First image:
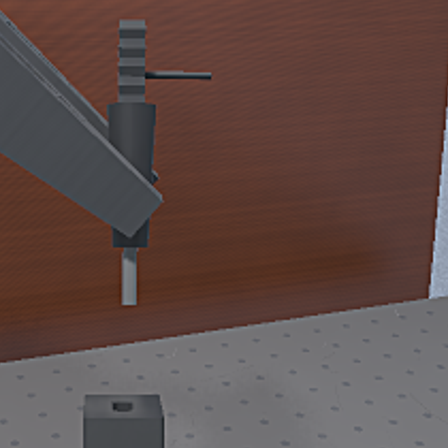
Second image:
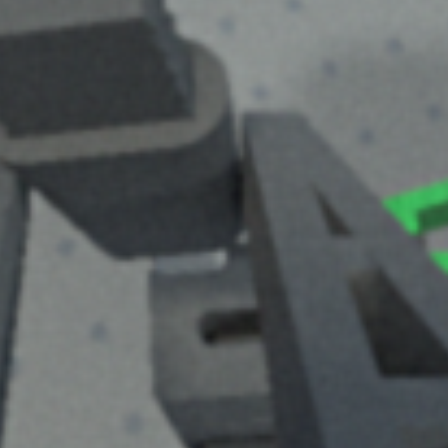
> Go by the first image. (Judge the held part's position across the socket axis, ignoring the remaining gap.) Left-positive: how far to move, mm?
1.1 mm

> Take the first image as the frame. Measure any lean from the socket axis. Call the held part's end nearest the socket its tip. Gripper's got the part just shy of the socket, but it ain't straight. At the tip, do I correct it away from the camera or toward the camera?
Away

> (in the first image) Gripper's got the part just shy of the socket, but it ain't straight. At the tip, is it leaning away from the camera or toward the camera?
Toward

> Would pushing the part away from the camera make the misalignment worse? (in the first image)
Yes
